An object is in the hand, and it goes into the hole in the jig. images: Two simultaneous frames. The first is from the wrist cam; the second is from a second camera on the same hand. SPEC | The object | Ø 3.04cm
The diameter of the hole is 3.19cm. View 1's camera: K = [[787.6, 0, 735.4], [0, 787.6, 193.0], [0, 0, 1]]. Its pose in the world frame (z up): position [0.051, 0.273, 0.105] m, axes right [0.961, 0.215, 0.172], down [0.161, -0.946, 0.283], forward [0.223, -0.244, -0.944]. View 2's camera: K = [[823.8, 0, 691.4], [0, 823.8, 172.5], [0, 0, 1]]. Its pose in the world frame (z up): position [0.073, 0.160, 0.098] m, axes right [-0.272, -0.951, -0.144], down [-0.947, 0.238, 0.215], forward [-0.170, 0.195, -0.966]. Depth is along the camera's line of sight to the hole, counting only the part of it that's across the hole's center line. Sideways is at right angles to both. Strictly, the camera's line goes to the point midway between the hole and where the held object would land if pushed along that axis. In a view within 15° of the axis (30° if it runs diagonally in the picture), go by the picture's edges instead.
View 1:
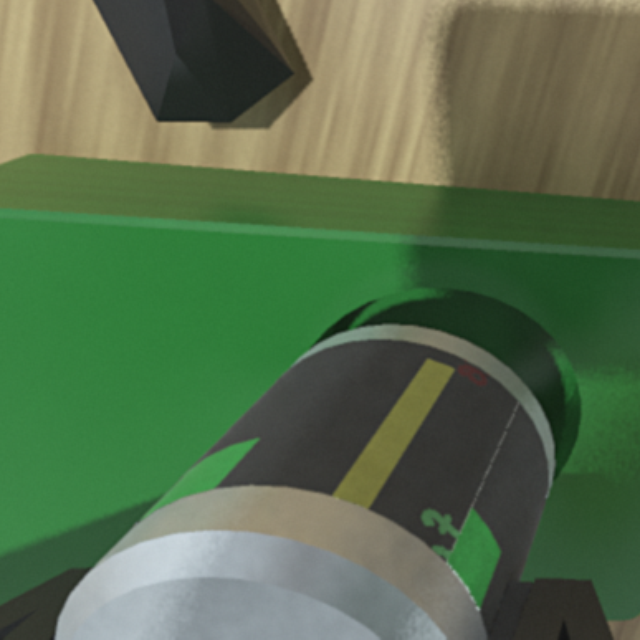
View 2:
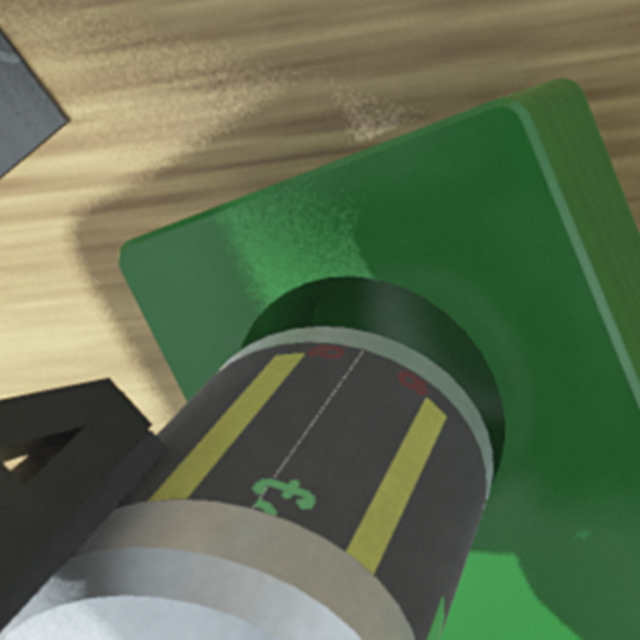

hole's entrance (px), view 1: [440, 416]
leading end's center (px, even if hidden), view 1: [420, 437]
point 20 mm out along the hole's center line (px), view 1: [400, 536]
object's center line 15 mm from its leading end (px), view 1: [358, 540]
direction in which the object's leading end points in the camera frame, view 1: [0.01, -0.34, 0.94]
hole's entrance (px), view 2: [367, 412]
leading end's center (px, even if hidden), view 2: [354, 442]
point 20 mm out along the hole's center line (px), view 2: [246, 526]
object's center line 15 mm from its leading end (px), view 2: [287, 551]
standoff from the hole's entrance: 4.0 mm
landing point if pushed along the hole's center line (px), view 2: [373, 423]
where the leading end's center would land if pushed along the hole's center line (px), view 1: [427, 417]
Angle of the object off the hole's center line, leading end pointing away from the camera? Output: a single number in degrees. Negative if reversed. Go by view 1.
-7
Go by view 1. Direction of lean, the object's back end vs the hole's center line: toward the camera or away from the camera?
away
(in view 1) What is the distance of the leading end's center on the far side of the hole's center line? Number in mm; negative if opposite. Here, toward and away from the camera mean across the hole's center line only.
0.5
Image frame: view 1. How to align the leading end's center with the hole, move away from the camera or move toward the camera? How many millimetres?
0.5 mm toward
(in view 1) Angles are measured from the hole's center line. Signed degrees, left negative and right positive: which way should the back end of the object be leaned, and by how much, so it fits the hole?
+8°
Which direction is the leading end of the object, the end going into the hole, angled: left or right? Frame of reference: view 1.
right
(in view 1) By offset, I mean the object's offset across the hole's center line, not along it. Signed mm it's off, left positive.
1.3 mm
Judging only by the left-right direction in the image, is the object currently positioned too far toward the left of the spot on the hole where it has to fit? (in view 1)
Yes
